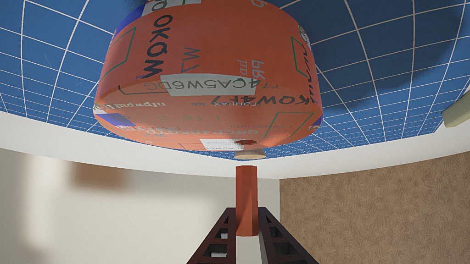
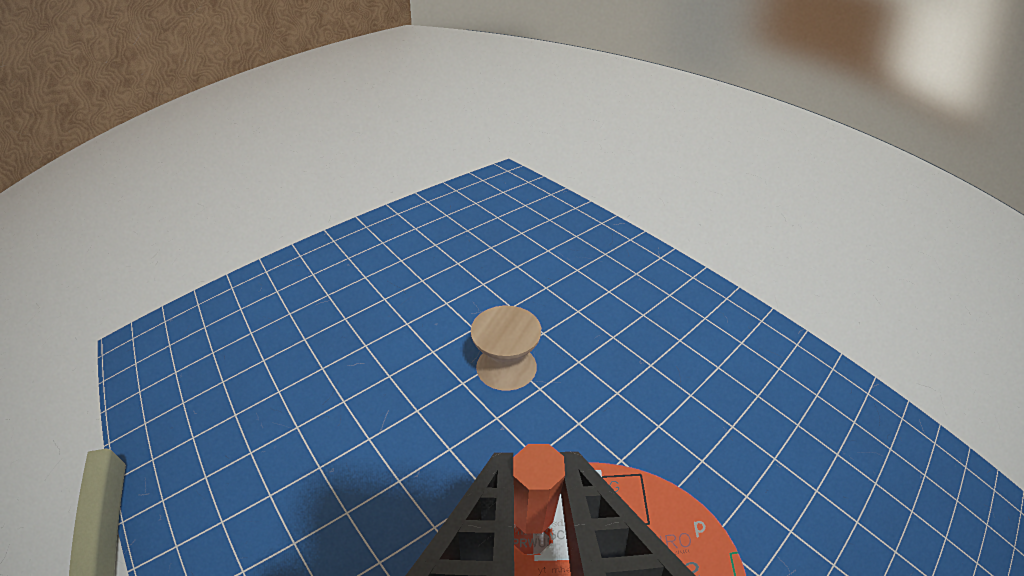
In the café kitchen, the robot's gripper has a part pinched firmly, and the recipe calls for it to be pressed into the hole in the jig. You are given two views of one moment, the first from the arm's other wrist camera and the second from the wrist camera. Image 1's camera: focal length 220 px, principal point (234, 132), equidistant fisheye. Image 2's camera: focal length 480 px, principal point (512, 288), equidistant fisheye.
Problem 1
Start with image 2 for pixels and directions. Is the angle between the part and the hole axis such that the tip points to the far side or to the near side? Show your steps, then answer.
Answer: If it were straight, the part would be seen about 22° from end-on
It's seen about 18° from end-on
Its back end leans 22 - 18 = 4° to the near side, so its tip points to the far side
Answer: far side

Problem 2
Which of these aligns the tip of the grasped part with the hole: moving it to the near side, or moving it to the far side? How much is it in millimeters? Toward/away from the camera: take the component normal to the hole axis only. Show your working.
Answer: Image 2: tip at (533, 515), hole at (531, 535)
Image 1: tip at (246, 167), hole at (246, 142)
Let g be the gap along the axis, d the offset away from image 2's camera, and s the offset to the right in image 2
s ≈ -0.2 mm
In image 2 it looks 5.6 mm out along the axis: 0.34 g + 0.94 d = 5.6
In image 1 it looks 12.2 mm out along the axis: 0.98 g + 0.21 d - 0.03 s = 12.2
Solving: g = 12.1 mm, d = 1.6 mm
Answer: near side, 1.6 mm
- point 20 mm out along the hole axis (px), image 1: (246, 183)
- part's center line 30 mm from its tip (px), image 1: (246, 228)
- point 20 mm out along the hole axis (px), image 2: (534, 509)
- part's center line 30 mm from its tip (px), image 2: (538, 472)
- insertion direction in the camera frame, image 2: [0.00, 0.76, 0.65]
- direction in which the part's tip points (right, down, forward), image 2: [0.00, 0.71, 0.71]
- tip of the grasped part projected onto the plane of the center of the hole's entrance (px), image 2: (531, 530)
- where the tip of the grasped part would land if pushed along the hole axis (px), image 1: (245, 143)

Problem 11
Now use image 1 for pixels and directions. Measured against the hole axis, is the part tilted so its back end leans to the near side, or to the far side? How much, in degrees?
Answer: near side, 4°

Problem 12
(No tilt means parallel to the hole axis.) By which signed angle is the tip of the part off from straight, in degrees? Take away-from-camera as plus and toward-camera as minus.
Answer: +4°
